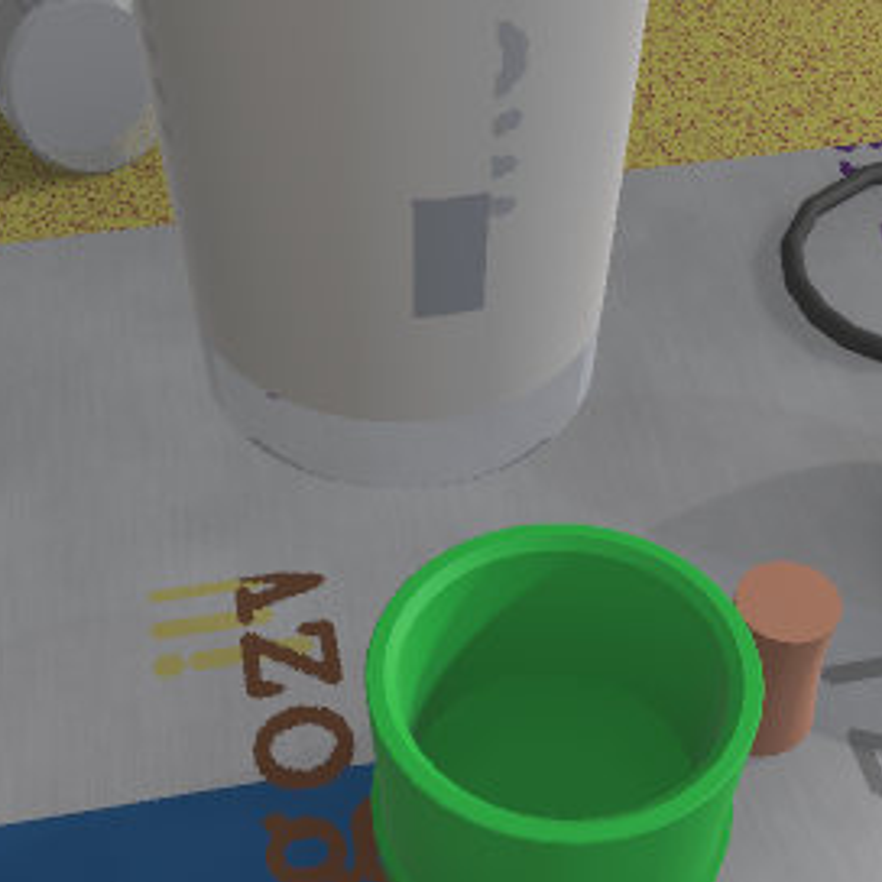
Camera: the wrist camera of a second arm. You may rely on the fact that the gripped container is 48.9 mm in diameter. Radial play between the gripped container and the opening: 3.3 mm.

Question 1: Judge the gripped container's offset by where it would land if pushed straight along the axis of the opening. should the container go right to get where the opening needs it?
yes

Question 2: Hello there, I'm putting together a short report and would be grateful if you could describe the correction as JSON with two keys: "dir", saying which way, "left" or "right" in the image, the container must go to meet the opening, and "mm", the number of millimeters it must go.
{"dir": "right", "mm": 24.0}

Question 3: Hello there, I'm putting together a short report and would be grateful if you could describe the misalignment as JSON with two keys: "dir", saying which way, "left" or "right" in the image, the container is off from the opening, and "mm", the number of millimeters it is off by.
{"dir": "left", "mm": 24.0}

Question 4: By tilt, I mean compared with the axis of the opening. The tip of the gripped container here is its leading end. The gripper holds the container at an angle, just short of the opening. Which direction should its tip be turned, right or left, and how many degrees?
Right, 2 degrees

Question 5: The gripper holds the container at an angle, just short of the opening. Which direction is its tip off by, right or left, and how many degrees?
Left, 2 degrees

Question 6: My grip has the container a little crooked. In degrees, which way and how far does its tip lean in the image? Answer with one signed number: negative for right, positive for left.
2°

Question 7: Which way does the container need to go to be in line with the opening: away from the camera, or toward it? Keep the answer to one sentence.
It needs to go toward the camera.

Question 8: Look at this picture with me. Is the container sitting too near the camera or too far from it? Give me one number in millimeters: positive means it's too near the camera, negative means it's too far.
-6.1 mm

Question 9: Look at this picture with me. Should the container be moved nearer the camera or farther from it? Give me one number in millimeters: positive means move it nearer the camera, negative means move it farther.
+6.1 mm
